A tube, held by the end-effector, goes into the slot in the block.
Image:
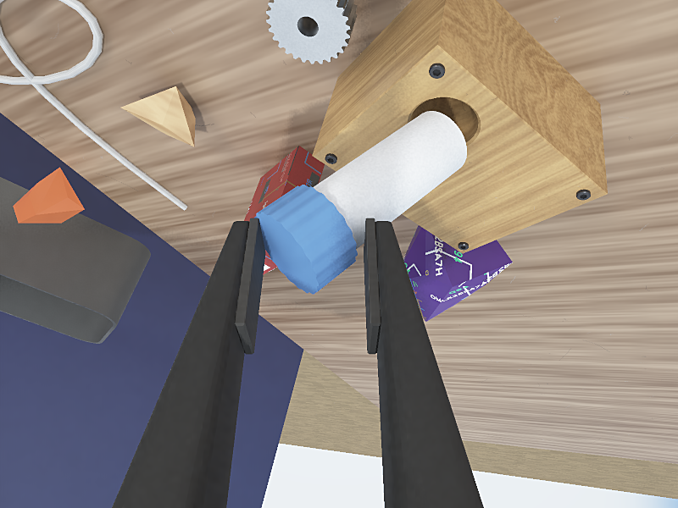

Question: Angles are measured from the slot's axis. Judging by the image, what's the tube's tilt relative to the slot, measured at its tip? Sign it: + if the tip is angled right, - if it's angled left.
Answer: 34°

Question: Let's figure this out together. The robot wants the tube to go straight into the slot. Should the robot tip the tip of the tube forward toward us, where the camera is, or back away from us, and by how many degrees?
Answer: Forward toward us, 6 degrees.

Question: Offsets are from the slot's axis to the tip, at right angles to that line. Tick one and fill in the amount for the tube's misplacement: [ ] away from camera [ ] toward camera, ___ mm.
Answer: Away from camera, 1 mm

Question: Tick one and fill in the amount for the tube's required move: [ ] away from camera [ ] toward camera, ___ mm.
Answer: Toward camera, 1 mm

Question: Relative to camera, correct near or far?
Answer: Near
